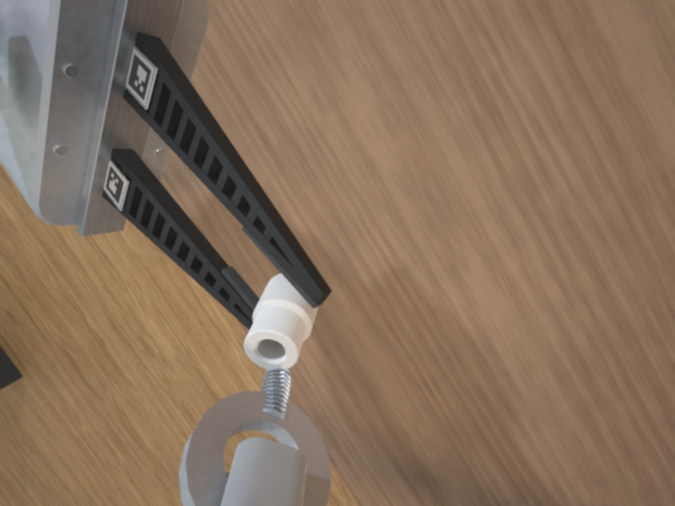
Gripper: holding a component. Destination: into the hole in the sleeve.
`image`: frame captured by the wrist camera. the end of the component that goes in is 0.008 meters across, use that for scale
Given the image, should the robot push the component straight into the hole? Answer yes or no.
No. Swing the component's tail end 5.9° to the left and 2.1° away from the viewer, pivoting on its tip. Move the component 4.6 mm to the left and 0.5 mm toward the viewer. Then guide it straight in.
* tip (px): (278, 375)
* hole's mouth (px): (270, 351)
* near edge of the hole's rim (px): (274, 342)
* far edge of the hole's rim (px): (267, 361)
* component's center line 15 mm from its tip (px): (268, 423)
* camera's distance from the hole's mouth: 11.6 cm
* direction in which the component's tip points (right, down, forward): [0.03, -0.52, 0.86]
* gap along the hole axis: 6.4 mm
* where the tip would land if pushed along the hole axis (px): (284, 358)
